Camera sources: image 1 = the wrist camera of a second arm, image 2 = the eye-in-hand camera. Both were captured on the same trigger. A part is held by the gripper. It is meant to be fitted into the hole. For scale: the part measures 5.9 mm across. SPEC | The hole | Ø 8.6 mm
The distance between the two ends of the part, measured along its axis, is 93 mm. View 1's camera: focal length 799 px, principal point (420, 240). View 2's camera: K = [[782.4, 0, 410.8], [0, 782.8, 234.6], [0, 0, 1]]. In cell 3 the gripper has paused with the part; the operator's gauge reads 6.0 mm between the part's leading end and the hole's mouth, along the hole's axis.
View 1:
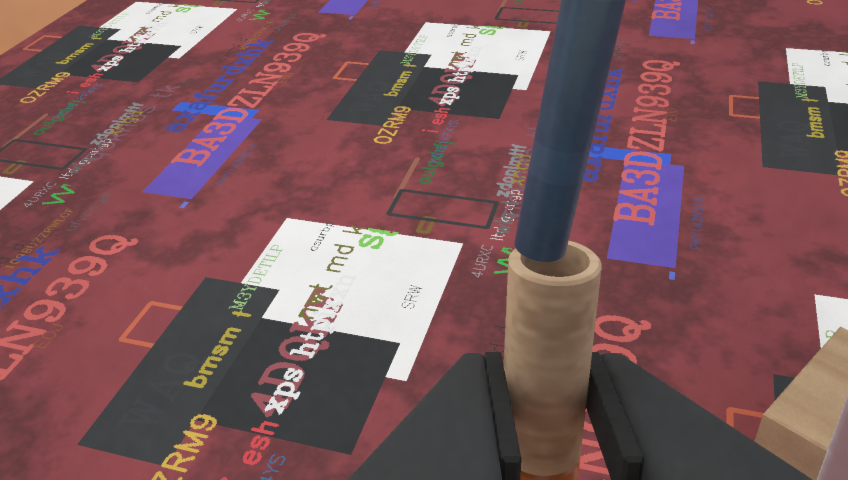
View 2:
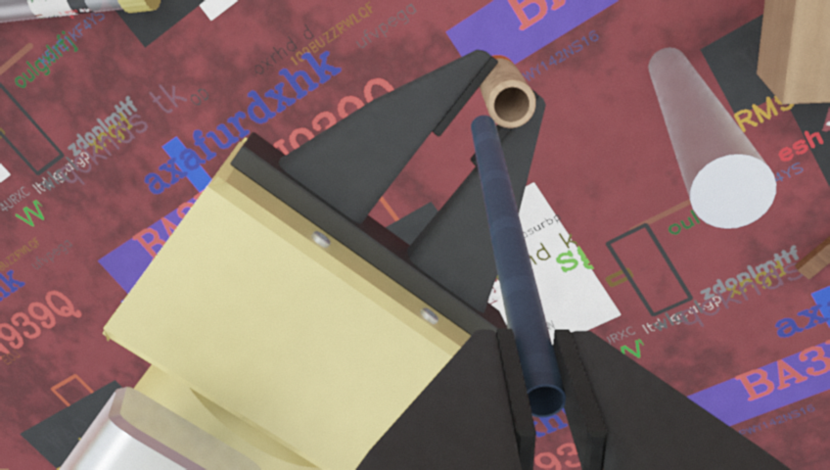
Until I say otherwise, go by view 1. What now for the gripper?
Swing the part's tail end 7° to the left and 5° further from the camera, pivoting on its tip. Shift the part 2 mm to the right and 8 mm further from the camera. Then push it straight in.
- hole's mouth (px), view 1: (554, 259)
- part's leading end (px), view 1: (540, 246)
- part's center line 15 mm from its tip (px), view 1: (565, 127)
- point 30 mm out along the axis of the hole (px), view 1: (574, 15)
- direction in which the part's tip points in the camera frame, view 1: [-0.09, 0.82, 0.57]
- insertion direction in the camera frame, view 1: [0.01, 0.88, 0.48]
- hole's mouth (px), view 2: (511, 104)
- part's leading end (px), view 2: (483, 126)
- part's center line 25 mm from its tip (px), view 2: (493, 173)
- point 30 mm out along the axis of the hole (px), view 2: (528, 137)
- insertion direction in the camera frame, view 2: [0.01, -0.38, 0.93]
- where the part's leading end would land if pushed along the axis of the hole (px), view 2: (481, 120)
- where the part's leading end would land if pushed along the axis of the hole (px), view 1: (537, 291)

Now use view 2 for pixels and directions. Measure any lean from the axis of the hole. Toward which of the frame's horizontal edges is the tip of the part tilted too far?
Toward the top edge
